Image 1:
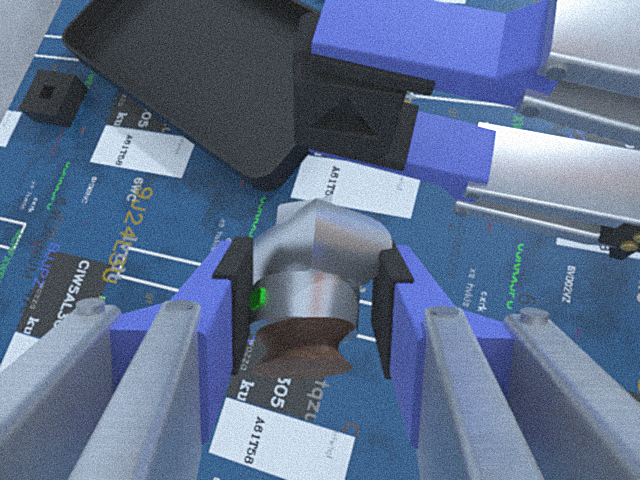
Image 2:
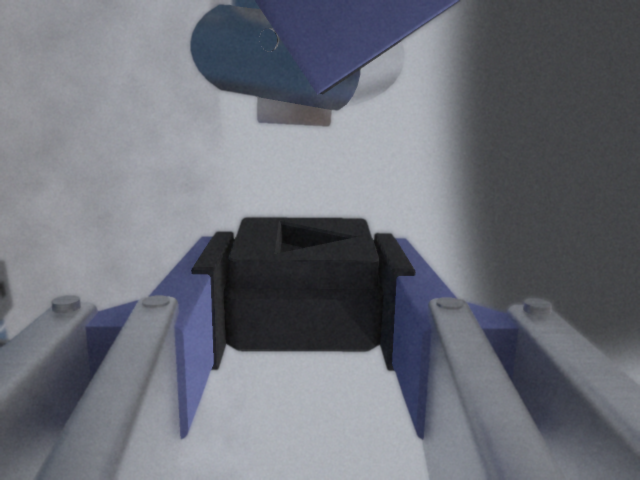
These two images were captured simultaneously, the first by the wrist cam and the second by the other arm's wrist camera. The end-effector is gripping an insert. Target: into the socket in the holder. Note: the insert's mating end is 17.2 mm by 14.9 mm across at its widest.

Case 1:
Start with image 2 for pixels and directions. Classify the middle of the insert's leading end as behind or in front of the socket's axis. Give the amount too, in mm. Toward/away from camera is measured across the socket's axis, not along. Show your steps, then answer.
Image 2: leading end at (294, 120), socket at (304, 236)
Image 1: leading end at (313, 207), socket at (344, 122)
Let g be the gap along the axis, d the offset away from image 2's camera, and s the offset to the right in image 2
s ≈ -2.5 mm
In image 2 it looks 27.6 mm out along the axis: 0.94 g + 0.35 d = 27.6
In image 1 it looks -5.3 mm across the axis (right is positive): -1.0 d - 0.02 s = -5.3
Solving: g = 27.4 mm, d = 5.4 mm
So: 5.4 mm behind
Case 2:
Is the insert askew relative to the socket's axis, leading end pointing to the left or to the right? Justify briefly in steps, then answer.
Leading end at (294, 120)
10 mm back along its center line: (296, 77)
If it were straight, that would be at (294, 77)
The difference has a component of 1.7 px to the right
At about 4.31 px/mm, that's 1.7 / 4.31 = 0.4 mm
Its tail end leans asin(0.4 / 10) = 2° that way, so its leading end points to the left
So: Left
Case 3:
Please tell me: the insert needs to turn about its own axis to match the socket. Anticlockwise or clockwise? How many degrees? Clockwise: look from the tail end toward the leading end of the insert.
31° anticlockwise
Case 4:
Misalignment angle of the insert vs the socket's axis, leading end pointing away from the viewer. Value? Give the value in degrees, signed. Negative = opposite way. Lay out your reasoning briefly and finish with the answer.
If it were straight, the insert would be seen about 81° from end-on
It's seen about 77° from end-on
Its tail end leans 81 - 77 = 4° toward the viewer, so its leading end points away from the viewer
So: 4
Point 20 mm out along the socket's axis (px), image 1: (335, 182)
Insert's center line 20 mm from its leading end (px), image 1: (307, 273)
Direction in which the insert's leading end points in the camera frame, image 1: [0.08, -0.92, 0.39]
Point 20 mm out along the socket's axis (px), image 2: (304, 156)
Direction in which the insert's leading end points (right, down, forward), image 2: [-0.05, 0.90, 0.42]
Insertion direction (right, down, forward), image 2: [-0.01, 0.93, 0.36]
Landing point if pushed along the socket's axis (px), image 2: (294, 228)
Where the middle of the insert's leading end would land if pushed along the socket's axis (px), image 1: (326, 124)
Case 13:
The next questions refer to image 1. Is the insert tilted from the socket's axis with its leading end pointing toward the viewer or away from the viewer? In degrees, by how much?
2° away
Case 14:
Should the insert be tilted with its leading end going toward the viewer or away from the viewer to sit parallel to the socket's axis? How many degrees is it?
2° toward
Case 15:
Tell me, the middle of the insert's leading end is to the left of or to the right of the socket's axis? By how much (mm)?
5.3 mm left
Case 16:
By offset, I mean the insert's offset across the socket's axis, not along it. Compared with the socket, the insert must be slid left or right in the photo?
Right
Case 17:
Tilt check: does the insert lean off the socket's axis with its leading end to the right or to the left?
Left
